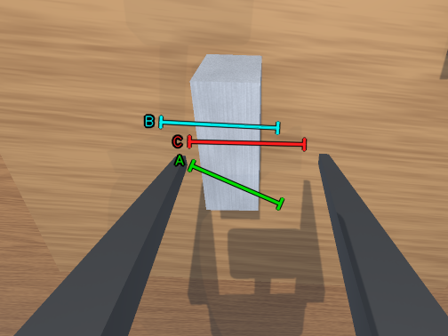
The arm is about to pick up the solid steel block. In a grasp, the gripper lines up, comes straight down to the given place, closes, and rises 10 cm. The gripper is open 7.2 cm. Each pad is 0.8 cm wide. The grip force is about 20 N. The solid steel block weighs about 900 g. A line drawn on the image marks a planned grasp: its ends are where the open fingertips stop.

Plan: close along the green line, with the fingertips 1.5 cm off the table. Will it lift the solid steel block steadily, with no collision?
No.
